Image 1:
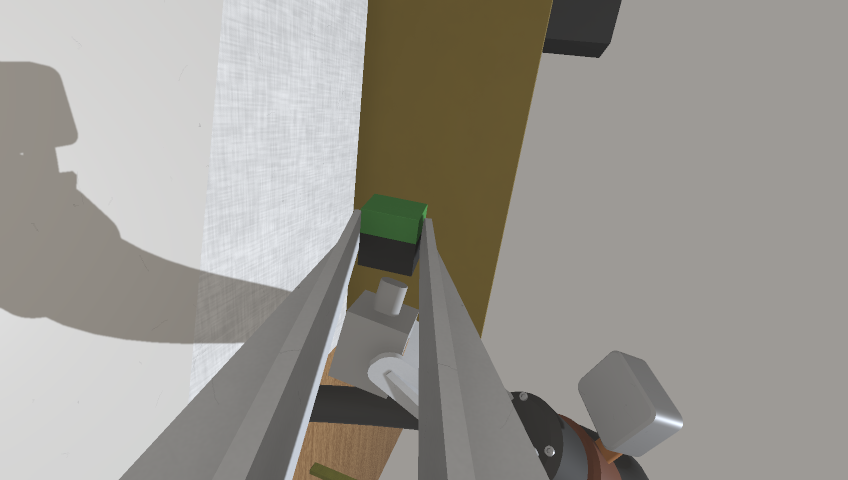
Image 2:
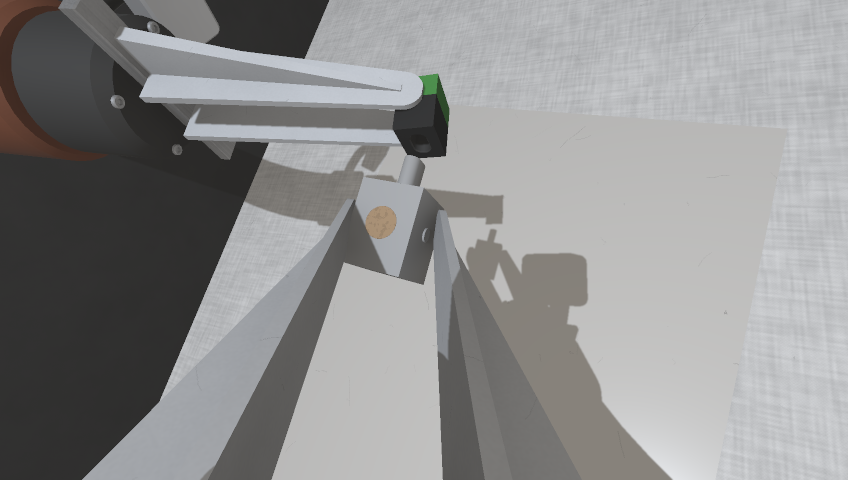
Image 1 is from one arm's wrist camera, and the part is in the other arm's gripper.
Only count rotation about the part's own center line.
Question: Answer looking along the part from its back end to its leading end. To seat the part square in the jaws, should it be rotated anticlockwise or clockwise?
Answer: Clockwise
